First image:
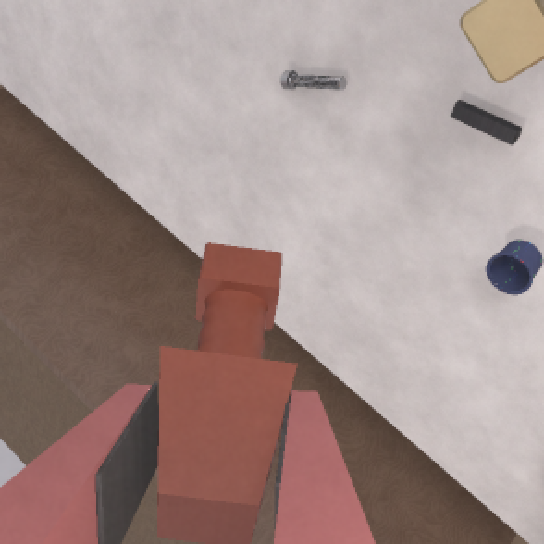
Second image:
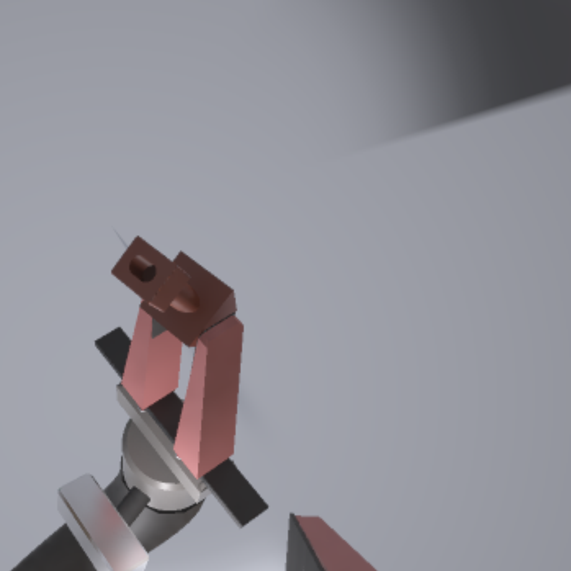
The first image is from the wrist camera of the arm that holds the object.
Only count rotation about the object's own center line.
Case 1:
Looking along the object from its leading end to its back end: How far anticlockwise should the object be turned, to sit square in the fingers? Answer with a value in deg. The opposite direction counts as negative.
-8.5
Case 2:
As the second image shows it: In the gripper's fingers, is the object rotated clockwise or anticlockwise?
anticlockwise
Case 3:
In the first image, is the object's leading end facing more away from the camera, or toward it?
away
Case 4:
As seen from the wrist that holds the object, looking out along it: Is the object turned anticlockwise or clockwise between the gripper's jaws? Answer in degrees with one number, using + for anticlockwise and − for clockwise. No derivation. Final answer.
-8.5
